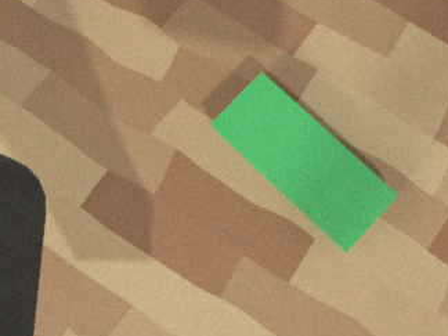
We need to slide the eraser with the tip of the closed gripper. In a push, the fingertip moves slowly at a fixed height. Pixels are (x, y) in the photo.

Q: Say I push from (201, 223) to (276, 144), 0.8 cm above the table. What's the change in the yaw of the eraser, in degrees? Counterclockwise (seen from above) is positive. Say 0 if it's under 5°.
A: -36
